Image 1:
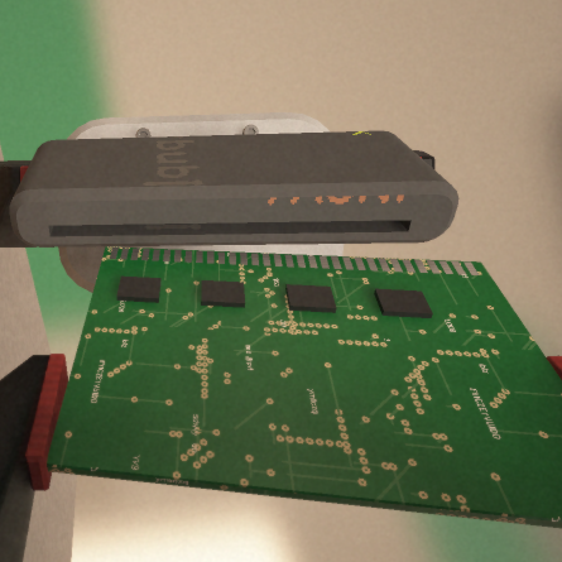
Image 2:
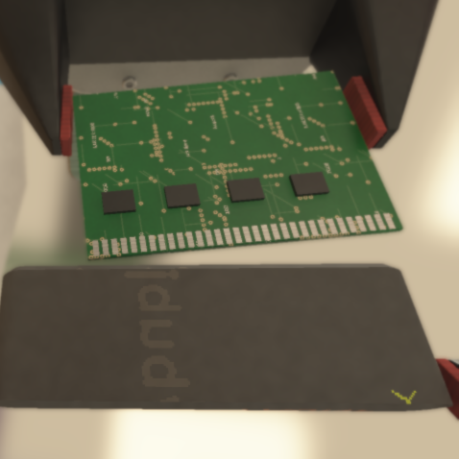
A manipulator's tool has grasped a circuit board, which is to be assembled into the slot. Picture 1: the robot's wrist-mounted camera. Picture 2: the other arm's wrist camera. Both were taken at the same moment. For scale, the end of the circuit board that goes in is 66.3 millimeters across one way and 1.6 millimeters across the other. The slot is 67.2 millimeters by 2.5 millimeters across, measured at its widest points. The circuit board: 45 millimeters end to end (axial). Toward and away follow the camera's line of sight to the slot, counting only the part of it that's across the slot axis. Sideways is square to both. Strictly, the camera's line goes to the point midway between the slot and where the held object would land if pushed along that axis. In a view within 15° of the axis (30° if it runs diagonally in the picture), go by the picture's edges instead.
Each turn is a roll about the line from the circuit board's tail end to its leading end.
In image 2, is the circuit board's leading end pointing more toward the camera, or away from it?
Toward
